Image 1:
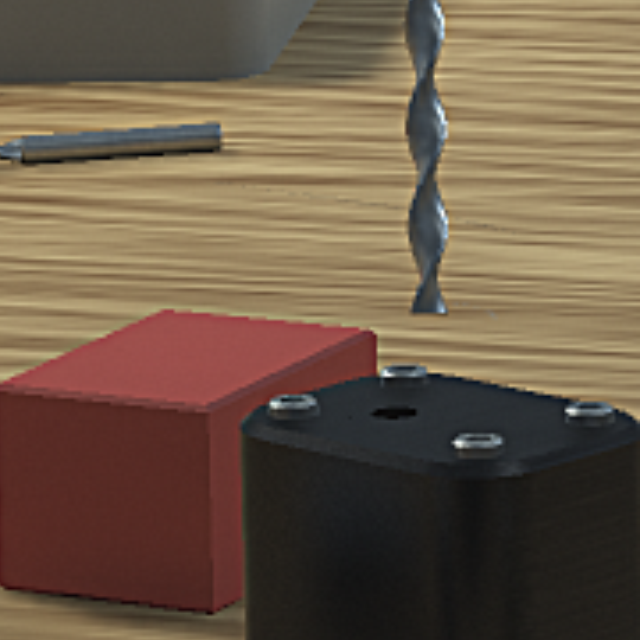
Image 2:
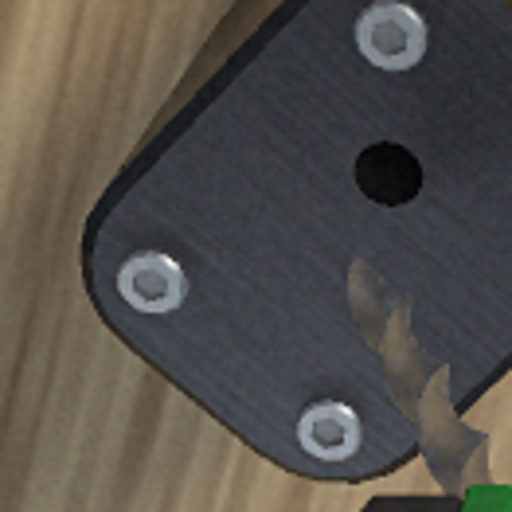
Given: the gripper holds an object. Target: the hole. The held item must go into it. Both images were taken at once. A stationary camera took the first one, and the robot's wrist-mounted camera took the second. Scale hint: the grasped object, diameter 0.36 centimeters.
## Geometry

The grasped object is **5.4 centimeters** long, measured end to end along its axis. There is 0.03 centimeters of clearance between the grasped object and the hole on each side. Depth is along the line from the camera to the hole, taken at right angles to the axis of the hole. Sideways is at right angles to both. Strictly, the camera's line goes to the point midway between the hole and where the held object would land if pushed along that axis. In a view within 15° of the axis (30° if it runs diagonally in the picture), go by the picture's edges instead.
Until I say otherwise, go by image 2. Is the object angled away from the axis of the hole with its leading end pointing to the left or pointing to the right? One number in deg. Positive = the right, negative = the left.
-19

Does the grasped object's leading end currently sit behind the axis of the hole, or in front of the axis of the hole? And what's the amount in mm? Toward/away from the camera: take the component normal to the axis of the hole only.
2.9 mm behind

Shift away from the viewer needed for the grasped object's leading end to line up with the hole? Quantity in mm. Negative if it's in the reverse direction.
-2.9

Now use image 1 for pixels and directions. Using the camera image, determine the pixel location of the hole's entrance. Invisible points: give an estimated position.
(394, 413)

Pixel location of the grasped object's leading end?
(429, 313)

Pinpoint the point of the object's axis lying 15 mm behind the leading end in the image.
(426, 144)

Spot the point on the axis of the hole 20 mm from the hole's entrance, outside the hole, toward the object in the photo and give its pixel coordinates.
(389, 191)

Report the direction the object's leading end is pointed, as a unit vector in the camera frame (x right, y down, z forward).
[0.00, 1.00, -0.08]

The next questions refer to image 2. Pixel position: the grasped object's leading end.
(368, 283)

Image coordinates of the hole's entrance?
(388, 174)

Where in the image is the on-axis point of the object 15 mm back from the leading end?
(428, 393)

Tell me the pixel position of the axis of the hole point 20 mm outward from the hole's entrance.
(329, 312)

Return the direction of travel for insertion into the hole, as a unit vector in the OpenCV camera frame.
[0.00, -0.49, 0.87]

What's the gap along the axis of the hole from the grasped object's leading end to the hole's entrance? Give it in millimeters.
8.9 mm

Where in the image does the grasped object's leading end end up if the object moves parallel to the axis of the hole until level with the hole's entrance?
(393, 224)

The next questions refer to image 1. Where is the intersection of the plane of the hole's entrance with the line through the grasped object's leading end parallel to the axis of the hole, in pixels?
(431, 411)

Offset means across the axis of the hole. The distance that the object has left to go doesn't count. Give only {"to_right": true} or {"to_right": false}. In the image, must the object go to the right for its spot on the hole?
{"to_right": false}

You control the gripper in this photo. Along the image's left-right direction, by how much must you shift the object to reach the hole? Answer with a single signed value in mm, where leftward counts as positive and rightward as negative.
+3.2 mm
